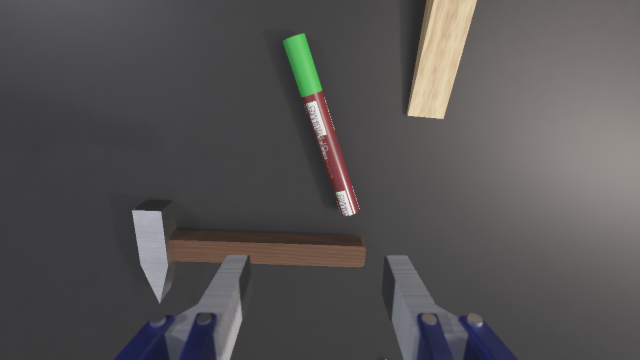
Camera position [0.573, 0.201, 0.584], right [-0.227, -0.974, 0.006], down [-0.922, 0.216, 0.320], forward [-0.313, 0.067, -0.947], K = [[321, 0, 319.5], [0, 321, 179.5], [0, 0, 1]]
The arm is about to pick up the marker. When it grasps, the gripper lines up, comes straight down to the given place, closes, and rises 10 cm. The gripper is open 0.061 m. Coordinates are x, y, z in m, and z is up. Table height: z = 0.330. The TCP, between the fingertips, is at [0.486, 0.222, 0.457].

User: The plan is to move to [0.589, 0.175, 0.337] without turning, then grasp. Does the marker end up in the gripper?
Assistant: No.

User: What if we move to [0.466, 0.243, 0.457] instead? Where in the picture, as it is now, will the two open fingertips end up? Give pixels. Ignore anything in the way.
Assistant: [221, 318] and [346, 318]

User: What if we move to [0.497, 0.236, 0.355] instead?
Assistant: [255, 184] and [336, 185]

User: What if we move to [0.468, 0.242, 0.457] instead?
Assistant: [222, 313] and [347, 313]
